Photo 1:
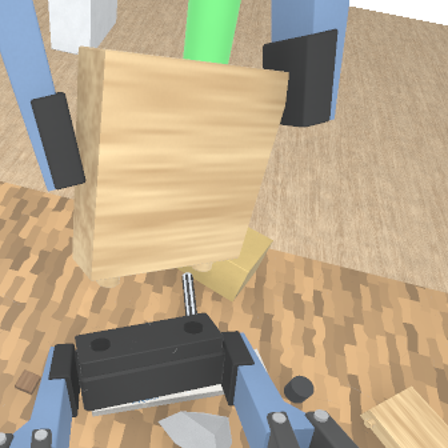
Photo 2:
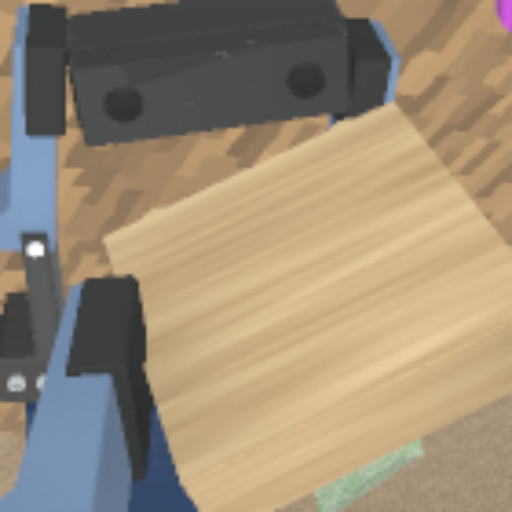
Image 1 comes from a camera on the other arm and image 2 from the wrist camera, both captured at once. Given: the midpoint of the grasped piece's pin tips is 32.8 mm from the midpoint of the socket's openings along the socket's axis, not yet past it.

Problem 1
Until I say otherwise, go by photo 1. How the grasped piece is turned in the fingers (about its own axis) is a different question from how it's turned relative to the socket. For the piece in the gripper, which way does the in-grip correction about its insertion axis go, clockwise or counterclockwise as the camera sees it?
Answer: clockwise
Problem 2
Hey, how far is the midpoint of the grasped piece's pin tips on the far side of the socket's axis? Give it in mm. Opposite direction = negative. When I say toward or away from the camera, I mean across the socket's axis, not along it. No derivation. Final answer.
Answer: -2.8
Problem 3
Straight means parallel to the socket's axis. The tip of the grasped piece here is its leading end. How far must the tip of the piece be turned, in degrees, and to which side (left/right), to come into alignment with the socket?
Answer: 10 degrees, right
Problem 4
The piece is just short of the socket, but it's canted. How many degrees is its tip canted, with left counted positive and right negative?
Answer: +10°
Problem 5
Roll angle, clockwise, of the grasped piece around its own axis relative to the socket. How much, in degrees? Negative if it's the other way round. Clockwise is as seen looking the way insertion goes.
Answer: -15
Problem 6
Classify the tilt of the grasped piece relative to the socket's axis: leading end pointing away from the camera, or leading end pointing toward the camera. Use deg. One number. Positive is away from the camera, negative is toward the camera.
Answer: 1
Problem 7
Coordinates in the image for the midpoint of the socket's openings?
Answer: (147,335)
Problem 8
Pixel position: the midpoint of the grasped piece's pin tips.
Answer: (156,274)
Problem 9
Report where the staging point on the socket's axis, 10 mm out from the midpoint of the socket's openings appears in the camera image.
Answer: (147,317)
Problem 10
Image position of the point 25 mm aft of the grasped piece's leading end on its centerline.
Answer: (167,214)
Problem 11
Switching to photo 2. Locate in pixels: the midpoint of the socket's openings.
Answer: (215,92)
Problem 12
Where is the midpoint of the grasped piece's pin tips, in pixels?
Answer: (251,178)
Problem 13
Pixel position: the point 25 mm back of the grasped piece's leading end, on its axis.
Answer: (289,248)
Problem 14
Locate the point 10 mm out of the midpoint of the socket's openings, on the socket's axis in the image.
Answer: (220,112)
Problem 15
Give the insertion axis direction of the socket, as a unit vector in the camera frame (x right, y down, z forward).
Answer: [-0.17, -0.55, 0.82]
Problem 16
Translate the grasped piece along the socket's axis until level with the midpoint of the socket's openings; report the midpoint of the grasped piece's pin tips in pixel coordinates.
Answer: (233,104)
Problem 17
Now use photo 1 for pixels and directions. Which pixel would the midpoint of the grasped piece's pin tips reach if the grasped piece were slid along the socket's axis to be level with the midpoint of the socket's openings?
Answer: (158,339)
